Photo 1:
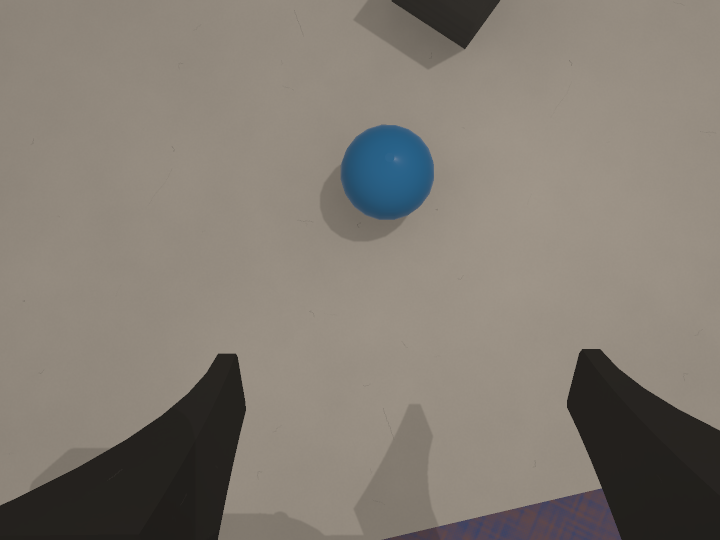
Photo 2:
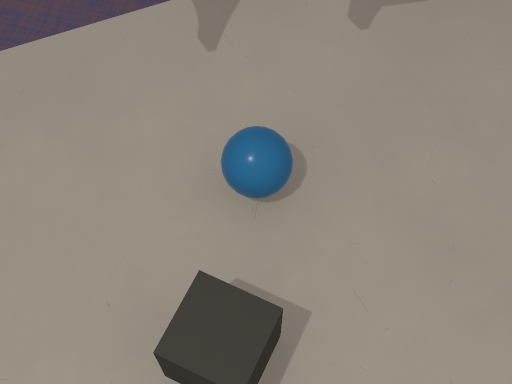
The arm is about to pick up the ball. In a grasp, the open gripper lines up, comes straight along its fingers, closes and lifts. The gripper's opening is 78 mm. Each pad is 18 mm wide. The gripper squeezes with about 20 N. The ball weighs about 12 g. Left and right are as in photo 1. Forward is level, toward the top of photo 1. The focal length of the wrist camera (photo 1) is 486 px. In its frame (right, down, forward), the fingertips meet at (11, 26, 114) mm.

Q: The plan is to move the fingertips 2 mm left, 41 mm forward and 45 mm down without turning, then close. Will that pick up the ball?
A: No.

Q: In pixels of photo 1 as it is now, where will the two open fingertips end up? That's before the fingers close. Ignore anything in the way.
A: (272, 241) and (503, 238)

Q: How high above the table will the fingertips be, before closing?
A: 25 mm

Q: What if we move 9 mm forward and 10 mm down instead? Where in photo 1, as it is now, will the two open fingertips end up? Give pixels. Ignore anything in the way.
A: (252, 342) and (554, 338)

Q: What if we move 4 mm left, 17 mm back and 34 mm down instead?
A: (254, 424) and (513, 421)

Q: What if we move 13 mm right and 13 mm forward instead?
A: (299, 327) and (626, 323)
